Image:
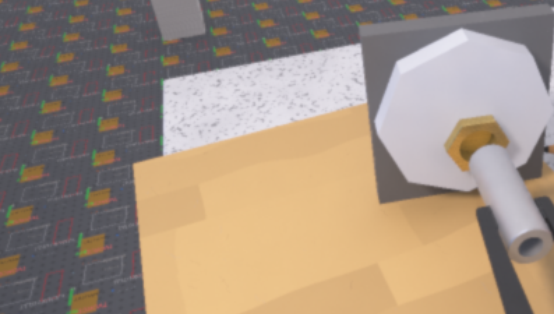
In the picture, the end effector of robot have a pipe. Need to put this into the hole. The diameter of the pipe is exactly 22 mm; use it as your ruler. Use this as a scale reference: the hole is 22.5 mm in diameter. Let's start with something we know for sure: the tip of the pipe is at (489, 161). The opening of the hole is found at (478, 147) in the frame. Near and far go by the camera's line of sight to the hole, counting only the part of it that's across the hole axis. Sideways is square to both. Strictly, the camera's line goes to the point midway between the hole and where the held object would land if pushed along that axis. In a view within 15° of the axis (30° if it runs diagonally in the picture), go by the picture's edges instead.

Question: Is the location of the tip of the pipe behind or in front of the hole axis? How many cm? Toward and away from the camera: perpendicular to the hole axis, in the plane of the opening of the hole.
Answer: 0.62 cm in front
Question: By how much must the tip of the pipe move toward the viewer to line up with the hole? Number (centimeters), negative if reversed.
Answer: -0.62
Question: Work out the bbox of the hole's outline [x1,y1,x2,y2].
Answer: [459, 130, 497, 162]
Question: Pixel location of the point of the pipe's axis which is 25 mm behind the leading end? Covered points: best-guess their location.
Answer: (503, 191)
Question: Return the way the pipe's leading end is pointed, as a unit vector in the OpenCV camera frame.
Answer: [-0.22, -0.54, 0.81]
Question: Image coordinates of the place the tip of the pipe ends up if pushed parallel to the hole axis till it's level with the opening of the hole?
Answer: (477, 138)
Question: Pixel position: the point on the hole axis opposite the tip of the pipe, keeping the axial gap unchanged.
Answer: (489, 171)
